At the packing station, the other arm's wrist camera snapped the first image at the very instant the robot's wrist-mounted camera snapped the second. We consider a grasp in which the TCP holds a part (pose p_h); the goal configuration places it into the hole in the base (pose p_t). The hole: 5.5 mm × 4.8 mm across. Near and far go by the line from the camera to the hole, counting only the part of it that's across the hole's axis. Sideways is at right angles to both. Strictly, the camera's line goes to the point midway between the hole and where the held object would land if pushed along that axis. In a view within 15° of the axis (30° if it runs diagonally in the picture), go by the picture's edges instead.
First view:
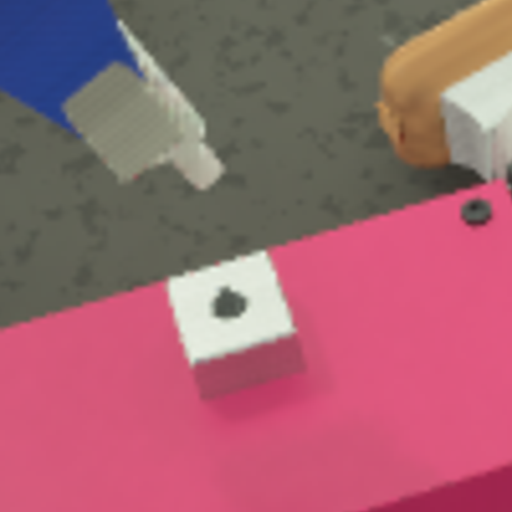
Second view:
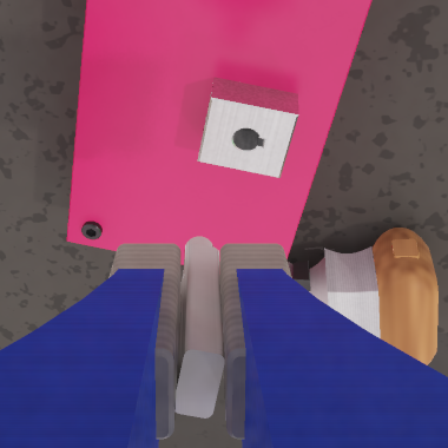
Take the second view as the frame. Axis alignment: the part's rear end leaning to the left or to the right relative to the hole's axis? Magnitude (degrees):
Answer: right, 4°

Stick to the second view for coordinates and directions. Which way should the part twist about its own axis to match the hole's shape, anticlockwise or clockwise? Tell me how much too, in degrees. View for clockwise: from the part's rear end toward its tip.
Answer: anticlockwise, 1°

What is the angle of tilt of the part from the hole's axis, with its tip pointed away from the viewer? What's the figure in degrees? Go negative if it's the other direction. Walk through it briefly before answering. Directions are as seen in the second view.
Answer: If it were straight, the part would be seen about 44° from end-on
It's seen about 24° from end-on
Its rear end leans 44 - 24 = 20° toward the viewer, so its tip points away from the viewer
So: 20

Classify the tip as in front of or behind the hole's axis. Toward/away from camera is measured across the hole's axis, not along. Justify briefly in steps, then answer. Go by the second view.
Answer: The second view: tip at (199, 249), hole at (246, 140)
The first view: tip at (207, 174), hole at (229, 304)
Let g be the gap along the axis, d the offset away from the second view's camera, and s the offset to the right in the second view
s ≈ -5.4 mm
In the second view it looks 16.4 mm out along the axis: 0.57 g + 0.82 d + 0.03 s = 16.4
In the first view it looks 1.8 mm across the axis (right is positive): 0.99 d - 0.11 s = 1.8
Solving: g = 27.3 mm, d = 1.2 mm
So: behind

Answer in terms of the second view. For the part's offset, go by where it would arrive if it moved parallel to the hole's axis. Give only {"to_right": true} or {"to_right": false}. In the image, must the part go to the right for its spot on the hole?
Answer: {"to_right": true}
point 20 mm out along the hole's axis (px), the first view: (196, 193)
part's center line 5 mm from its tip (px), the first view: (185, 148)
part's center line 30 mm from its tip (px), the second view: (198, 373)
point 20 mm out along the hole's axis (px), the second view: (239, 214)
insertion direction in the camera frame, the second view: [0.11, -0.51, 0.85]
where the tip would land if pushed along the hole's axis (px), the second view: (215, 142)
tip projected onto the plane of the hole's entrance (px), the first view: (251, 329)
